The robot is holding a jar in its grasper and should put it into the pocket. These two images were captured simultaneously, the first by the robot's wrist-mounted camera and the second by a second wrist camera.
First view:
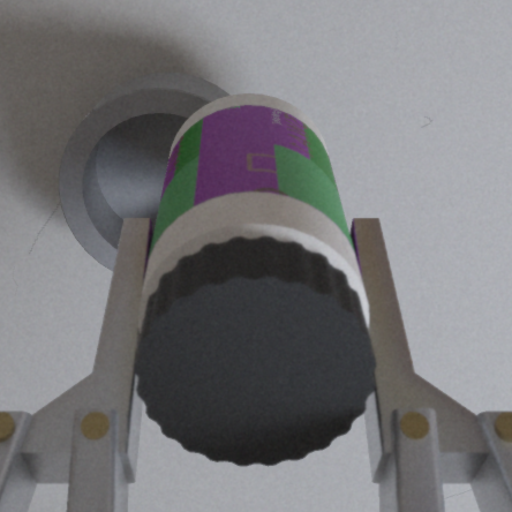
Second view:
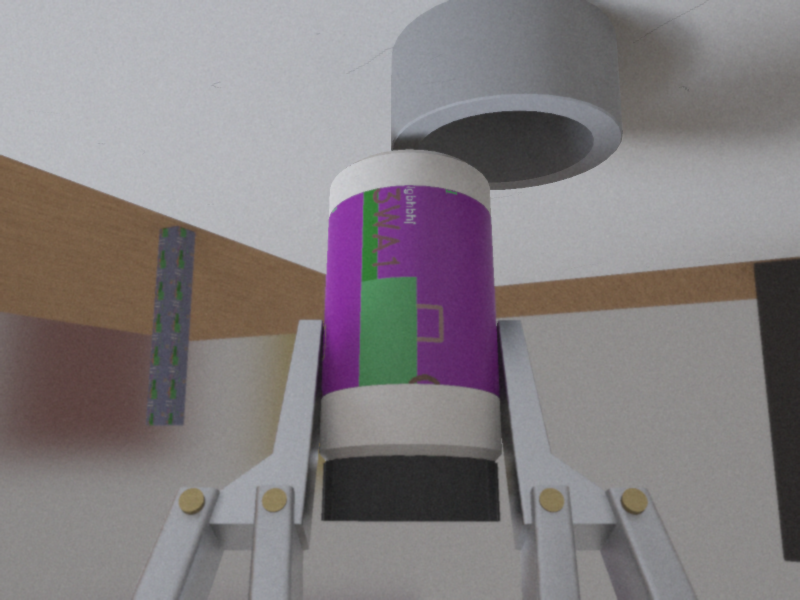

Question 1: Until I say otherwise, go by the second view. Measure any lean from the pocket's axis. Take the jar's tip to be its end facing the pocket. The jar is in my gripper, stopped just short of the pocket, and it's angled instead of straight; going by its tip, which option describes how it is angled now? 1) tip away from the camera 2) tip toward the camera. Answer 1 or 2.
1
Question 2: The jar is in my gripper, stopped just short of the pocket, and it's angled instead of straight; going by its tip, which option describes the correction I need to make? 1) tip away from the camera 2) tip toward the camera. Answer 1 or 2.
2
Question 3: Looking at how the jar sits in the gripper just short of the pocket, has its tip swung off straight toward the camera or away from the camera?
Its tip has swung 8.2° away from the camera.
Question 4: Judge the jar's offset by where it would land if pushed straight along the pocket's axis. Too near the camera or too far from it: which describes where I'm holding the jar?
Too far from it.
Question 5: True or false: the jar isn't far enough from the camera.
False
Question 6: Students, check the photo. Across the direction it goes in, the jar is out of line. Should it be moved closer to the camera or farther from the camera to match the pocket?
Closer
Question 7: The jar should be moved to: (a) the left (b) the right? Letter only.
b
